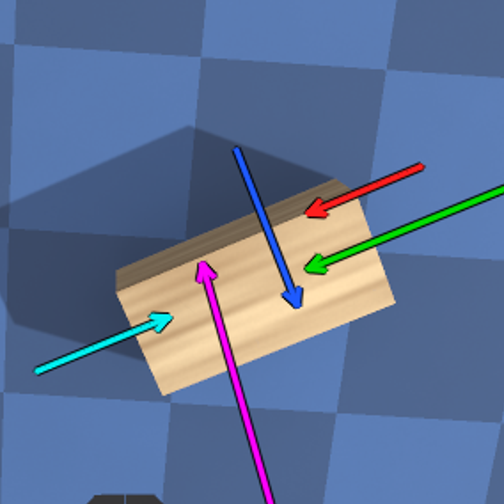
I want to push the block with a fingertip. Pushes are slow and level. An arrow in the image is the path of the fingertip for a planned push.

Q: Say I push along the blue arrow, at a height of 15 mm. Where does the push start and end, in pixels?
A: From (236, 149) to (297, 304)

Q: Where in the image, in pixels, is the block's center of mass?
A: (250, 285)

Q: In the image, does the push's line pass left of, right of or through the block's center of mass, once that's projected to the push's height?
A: Right of it

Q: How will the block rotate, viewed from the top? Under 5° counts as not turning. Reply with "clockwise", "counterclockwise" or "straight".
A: clockwise
